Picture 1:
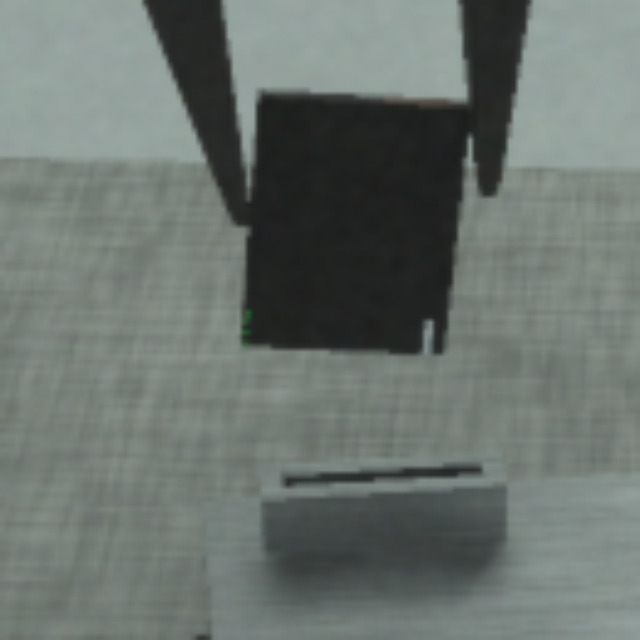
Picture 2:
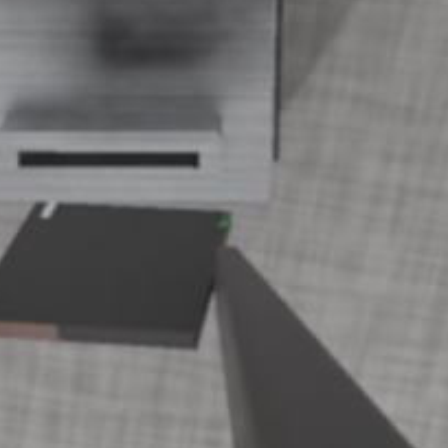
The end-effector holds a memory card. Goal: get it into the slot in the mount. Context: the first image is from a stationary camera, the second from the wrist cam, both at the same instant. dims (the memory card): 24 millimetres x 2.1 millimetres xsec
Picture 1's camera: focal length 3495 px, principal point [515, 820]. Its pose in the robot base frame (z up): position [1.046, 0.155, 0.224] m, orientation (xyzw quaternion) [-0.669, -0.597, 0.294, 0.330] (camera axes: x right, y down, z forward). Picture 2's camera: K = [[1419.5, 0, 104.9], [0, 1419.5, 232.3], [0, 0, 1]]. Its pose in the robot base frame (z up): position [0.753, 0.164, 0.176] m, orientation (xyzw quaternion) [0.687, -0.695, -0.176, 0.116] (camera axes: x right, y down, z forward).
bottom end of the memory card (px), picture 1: [342, 347]
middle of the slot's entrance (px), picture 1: [382, 475]
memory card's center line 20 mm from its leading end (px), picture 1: [356, 194]
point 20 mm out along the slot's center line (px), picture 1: [379, 330]
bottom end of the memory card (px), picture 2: [133, 213]
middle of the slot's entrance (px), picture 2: [108, 159]
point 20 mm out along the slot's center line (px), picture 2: [95, 219]
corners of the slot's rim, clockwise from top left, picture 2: [17, 150], [200, 151], [200, 168], [18, 168]
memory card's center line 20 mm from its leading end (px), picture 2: [101, 283]
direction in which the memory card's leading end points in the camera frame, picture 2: [0.19, -0.40, 0.90]
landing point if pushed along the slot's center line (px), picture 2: [141, 160]
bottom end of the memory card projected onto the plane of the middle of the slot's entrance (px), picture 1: [346, 477]

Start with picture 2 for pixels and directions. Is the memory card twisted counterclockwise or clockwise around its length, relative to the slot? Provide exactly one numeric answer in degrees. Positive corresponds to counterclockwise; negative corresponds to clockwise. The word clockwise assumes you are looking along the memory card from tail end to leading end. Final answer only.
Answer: 0

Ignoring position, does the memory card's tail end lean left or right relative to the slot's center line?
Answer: left

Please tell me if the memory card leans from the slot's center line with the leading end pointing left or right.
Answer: right

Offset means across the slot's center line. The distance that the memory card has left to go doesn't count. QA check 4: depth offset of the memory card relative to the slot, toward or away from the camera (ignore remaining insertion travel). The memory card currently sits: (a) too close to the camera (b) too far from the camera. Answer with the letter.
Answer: a

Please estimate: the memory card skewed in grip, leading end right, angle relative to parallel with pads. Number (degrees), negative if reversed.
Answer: 11

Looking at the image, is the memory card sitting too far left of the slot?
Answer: No

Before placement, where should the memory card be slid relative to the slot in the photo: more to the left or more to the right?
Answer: It should be slid more to the left.

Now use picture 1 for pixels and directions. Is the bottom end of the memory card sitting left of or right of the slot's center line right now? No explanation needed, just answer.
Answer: left

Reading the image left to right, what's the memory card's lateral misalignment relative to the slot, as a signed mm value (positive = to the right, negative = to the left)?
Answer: -4 mm
